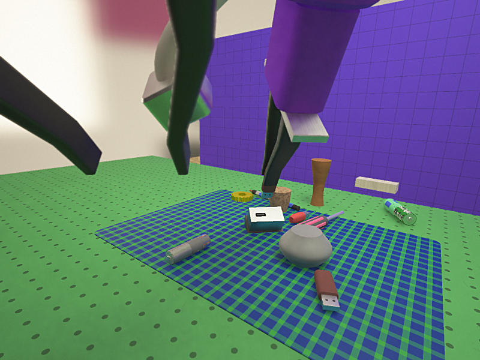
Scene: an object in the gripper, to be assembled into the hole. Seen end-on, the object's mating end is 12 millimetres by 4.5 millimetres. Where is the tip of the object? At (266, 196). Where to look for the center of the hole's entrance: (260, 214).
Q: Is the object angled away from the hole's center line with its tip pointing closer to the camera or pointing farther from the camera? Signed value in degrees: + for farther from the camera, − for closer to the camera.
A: -1
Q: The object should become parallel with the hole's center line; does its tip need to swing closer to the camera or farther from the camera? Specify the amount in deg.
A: 1° farther
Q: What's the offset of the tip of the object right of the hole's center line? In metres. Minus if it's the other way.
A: 0.0011
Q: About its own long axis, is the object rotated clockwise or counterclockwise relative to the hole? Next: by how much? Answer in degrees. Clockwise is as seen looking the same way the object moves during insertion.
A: Unclear from this view: probably between 20° clockwise and 10° counterclockwise. A closer look or another angle would help.
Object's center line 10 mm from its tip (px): (267, 190)
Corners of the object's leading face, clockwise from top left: (260, 195), (271, 194), (271, 197), (261, 198)
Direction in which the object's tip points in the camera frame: [-0.09, 0.70, 0.71]
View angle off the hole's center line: 37°
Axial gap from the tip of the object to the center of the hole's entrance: 0.0354 m
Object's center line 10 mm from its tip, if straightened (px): (267, 190)
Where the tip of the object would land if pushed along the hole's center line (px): (261, 214)
